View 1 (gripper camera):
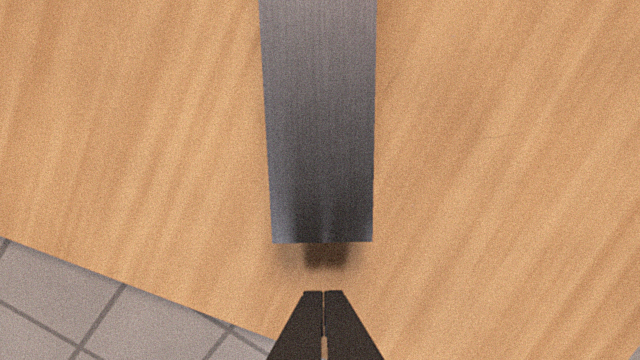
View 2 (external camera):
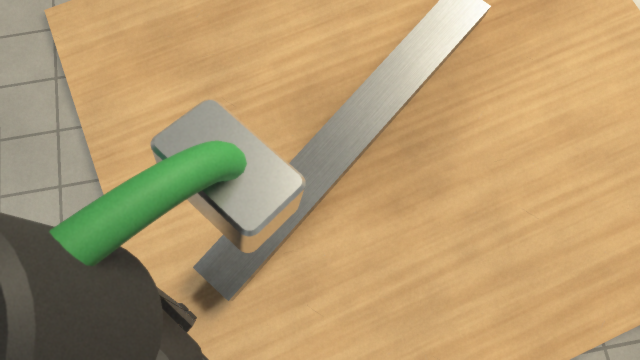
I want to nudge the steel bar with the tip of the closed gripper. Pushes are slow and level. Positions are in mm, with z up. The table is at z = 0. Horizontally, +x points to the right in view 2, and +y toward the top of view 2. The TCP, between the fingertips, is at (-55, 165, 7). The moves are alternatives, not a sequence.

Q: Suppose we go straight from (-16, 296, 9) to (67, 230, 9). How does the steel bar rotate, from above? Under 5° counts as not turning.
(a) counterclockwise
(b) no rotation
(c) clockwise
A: a

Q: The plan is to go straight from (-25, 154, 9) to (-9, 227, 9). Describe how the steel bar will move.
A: It slides, and turns clockwise by about 10° (seen from above).

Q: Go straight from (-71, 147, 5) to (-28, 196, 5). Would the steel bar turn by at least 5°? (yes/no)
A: no

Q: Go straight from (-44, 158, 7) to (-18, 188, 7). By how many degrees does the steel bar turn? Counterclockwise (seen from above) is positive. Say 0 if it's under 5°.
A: 0
